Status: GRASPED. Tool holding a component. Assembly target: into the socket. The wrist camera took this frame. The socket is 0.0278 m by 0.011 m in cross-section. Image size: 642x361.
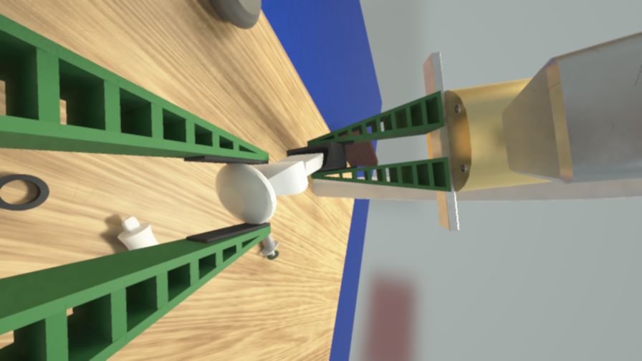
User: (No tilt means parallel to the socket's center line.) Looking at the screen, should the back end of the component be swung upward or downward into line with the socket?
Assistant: upward
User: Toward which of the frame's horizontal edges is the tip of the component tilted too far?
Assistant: Toward the top edge
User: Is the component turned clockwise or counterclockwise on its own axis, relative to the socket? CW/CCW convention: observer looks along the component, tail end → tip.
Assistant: Clockwise
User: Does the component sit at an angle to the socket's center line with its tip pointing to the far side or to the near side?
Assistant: Near side
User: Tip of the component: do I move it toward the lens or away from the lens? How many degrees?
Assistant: Away from the lens, 7°
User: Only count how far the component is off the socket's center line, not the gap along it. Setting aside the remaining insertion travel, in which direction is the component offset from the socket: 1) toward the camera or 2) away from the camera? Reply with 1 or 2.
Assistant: 1
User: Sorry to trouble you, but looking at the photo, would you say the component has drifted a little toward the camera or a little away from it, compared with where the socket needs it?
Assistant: toward
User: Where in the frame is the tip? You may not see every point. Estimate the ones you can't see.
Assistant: (310, 159)
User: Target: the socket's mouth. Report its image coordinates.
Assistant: (308, 158)
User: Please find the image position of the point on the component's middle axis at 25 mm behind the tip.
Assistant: (282, 174)
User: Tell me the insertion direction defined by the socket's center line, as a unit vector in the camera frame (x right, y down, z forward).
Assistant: [0.47, -0.08, 0.88]
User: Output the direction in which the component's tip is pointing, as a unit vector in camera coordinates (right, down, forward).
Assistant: [0.55, -0.37, 0.75]
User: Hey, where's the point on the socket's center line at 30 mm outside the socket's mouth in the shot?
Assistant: (277, 158)
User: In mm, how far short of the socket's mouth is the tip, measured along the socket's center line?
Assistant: 3.3 mm
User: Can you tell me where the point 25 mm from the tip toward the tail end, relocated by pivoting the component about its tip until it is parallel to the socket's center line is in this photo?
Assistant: (284, 159)
